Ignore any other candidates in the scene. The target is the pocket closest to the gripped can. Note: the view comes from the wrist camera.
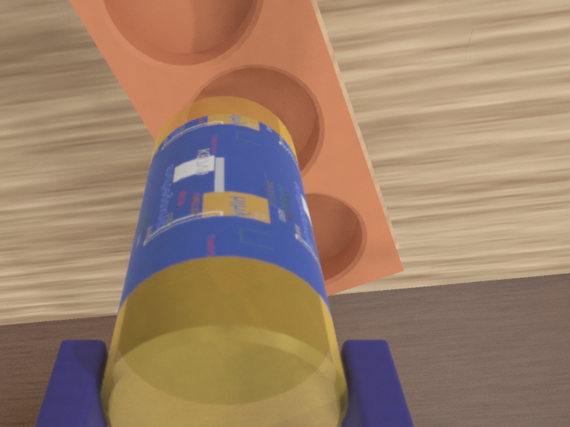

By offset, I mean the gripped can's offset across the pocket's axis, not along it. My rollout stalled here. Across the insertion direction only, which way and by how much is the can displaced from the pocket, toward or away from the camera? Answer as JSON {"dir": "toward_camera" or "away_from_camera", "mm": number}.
{"dir": "toward_camera", "mm": 10.0}
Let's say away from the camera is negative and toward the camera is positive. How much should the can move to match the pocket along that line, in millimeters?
-10.0 mm
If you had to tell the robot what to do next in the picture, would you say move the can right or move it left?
I'd say move it right.
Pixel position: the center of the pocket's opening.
[252, 137]
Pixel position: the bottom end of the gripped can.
[224, 162]
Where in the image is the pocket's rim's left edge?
[185, 140]
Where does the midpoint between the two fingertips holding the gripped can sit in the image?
[224, 364]
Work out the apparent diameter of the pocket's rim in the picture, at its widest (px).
135 px
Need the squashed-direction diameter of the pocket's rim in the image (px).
124 px
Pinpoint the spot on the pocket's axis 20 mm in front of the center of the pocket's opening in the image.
[254, 158]
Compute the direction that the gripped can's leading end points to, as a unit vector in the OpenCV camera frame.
[0.00, -0.64, 0.77]
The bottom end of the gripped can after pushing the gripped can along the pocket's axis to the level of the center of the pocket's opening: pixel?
[224, 117]
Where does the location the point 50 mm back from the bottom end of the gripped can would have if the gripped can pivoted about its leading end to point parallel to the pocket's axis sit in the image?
[224, 243]
